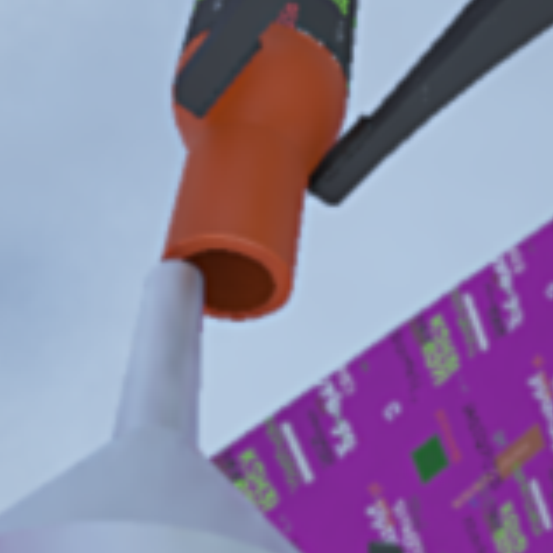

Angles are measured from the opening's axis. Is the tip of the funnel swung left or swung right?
It's swung left.
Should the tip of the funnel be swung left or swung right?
It should be swung right.
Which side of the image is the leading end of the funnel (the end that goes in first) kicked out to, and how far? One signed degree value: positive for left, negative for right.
4°
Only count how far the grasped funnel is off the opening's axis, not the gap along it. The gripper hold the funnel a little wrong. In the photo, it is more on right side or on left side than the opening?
Left side
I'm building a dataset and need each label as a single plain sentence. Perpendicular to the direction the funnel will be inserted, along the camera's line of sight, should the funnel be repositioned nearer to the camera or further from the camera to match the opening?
It should be repositioned further from the camera.
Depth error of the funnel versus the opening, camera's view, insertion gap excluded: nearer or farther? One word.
nearer
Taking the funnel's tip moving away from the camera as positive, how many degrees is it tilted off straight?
15°
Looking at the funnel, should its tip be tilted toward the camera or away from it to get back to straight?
toward
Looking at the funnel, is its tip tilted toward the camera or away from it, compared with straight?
away
